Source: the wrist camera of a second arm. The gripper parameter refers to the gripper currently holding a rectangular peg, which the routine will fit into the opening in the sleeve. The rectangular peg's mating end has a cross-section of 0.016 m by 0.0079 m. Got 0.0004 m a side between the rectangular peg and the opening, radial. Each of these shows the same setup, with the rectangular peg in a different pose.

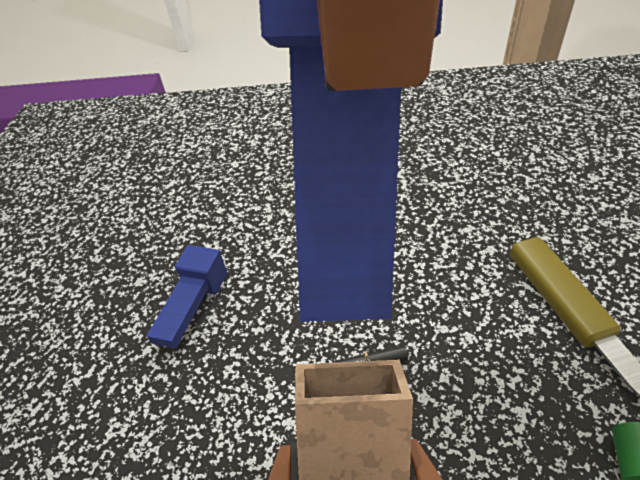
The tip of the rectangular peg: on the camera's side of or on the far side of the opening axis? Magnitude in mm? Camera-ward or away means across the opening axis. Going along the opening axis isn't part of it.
far side, 4 mm
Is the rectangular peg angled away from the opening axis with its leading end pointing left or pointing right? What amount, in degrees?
left, 1 degree
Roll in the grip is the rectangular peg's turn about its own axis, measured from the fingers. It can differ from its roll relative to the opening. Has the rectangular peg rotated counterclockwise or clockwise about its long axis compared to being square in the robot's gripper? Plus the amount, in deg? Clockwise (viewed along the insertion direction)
0 degrees
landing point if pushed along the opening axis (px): (344, 366)
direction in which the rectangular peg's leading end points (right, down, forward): [0.02, 0.93, 0.37]
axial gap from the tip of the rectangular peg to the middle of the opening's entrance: 12 mm

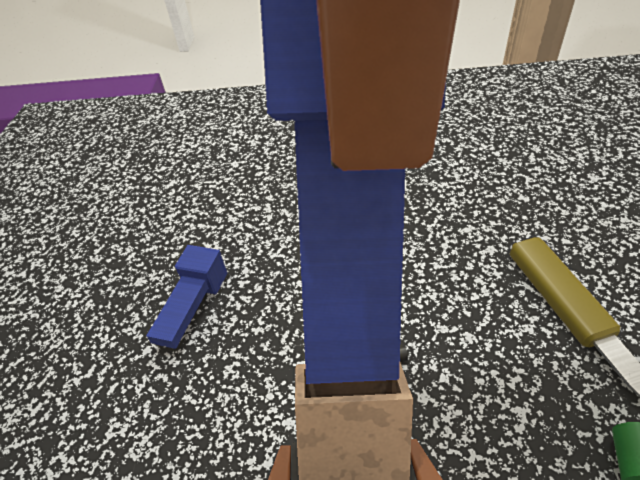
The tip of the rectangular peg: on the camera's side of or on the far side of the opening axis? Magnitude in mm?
0 mm
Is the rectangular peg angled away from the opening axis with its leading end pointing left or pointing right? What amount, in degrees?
0 degrees
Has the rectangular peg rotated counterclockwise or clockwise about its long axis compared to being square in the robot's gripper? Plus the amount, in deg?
0 degrees
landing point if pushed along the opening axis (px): (350, 380)
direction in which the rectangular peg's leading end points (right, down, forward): [0.03, 0.95, 0.32]
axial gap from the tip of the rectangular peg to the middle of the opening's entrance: 3 mm

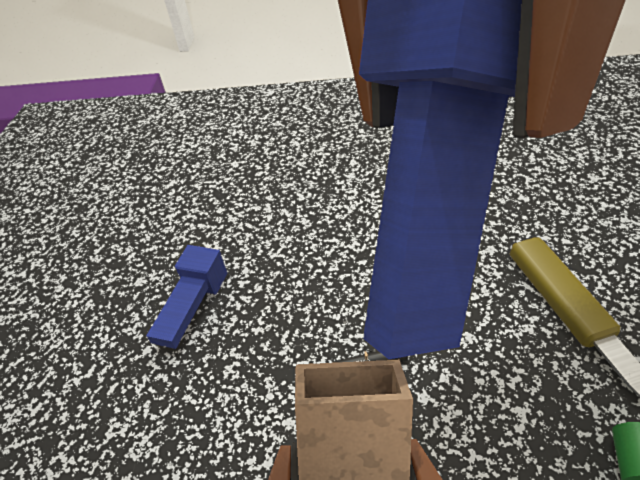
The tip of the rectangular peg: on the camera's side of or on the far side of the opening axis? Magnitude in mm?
far side, 4 mm
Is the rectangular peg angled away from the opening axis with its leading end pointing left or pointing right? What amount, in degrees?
left, 7 degrees
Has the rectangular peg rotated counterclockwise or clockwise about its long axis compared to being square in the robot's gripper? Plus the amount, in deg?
clockwise, 12 degrees
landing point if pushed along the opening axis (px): (410, 371)
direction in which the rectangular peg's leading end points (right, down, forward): [-0.11, 0.97, 0.24]
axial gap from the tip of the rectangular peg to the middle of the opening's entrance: 6 mm

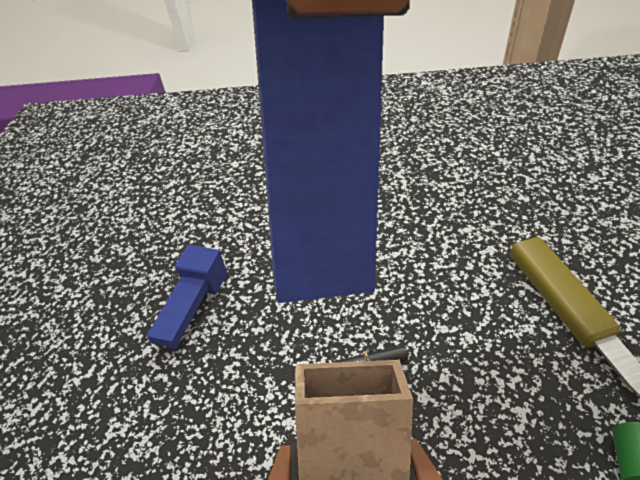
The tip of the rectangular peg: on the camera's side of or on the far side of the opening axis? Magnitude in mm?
0 mm
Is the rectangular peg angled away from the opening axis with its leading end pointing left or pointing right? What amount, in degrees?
0 degrees
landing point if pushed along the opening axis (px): (325, 380)
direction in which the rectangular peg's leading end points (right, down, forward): [0.02, 0.90, 0.44]
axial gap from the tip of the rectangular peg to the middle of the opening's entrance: 19 mm

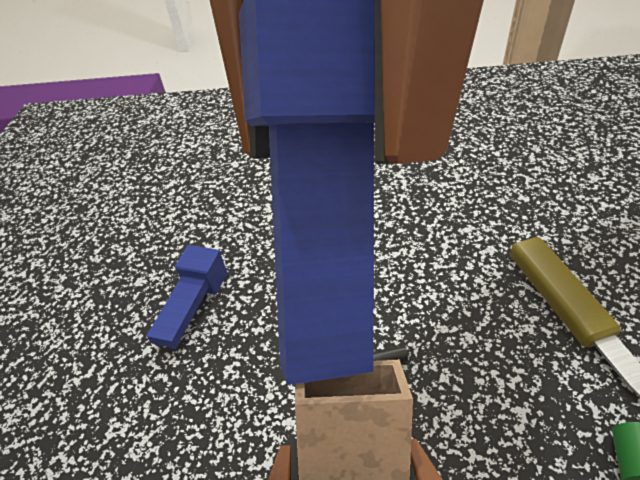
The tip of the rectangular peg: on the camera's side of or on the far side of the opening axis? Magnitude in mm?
far side, 3 mm
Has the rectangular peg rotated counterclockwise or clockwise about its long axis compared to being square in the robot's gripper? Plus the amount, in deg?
clockwise, 28 degrees
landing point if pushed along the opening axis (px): (325, 371)
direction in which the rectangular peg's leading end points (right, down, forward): [0.02, 0.97, 0.22]
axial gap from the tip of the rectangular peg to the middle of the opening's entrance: 1 mm

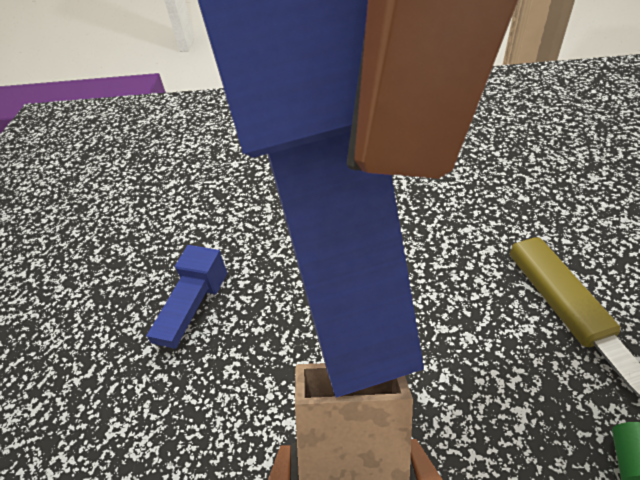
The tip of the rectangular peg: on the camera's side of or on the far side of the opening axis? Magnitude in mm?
0 mm
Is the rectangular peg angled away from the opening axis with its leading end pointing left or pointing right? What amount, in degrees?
right, 11 degrees
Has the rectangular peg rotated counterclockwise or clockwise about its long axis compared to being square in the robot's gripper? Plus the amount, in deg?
clockwise, 11 degrees
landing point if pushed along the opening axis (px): (373, 381)
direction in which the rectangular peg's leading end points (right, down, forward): [0.22, 0.89, 0.40]
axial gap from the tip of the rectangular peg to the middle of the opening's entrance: 3 mm

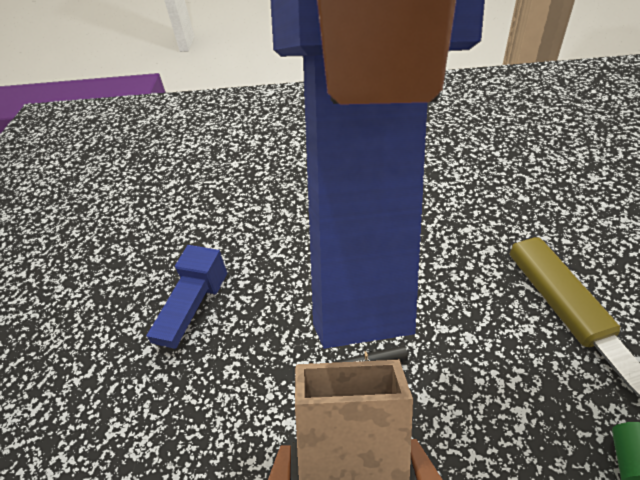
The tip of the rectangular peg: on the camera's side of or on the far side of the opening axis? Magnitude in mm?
0 mm
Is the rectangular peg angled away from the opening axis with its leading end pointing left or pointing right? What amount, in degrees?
0 degrees
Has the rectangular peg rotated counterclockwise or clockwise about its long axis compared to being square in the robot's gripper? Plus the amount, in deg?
counterclockwise, 20 degrees
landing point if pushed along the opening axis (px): (362, 381)
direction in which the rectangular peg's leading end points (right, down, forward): [0.03, 0.93, 0.36]
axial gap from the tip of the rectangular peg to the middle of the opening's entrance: 11 mm
